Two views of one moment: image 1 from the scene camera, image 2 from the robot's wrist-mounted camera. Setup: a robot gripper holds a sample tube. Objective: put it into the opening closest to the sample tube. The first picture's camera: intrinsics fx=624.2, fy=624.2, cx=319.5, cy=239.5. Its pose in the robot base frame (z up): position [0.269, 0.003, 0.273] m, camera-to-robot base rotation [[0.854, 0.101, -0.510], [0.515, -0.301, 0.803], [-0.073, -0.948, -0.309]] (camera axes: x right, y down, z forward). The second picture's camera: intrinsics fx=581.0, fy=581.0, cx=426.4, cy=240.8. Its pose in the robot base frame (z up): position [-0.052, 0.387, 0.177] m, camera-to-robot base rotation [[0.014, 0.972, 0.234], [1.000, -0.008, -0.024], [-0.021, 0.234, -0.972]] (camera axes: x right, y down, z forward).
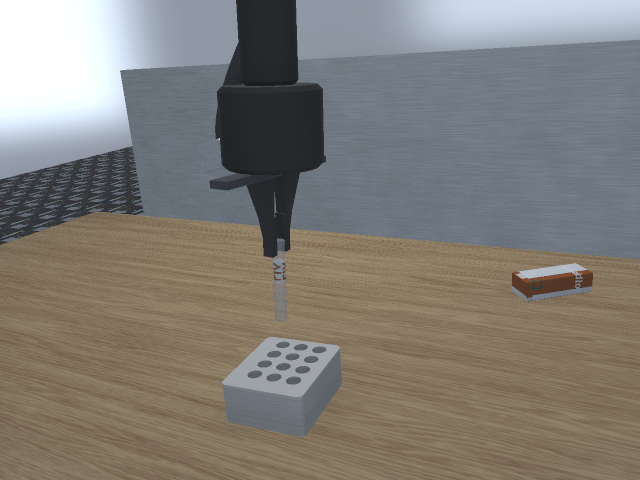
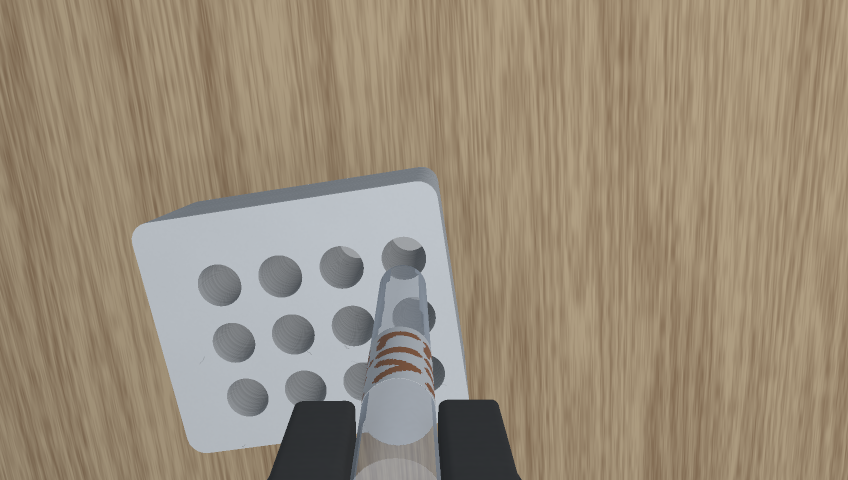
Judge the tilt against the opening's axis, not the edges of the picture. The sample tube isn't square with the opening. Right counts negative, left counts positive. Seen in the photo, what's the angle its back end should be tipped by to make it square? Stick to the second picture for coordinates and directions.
3°

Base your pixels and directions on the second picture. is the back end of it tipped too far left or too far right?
right

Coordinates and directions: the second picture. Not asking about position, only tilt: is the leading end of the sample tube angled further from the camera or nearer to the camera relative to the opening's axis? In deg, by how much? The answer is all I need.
1 degree nearer
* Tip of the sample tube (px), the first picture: (281, 319)
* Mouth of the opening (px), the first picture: (283, 344)
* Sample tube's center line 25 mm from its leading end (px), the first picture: (280, 291)
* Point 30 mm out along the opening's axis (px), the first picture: (279, 311)
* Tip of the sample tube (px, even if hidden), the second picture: (402, 285)
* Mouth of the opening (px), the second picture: (403, 258)
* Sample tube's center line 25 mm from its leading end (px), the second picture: (401, 332)
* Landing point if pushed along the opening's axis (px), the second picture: (408, 258)
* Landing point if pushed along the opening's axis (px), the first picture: (283, 344)

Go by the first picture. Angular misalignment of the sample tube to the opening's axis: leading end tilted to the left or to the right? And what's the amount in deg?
3 degrees left

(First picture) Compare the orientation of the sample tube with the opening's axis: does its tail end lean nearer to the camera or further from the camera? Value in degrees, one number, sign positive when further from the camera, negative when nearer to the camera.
+1

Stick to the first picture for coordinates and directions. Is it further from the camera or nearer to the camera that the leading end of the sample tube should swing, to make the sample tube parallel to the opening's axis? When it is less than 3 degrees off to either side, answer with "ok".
ok
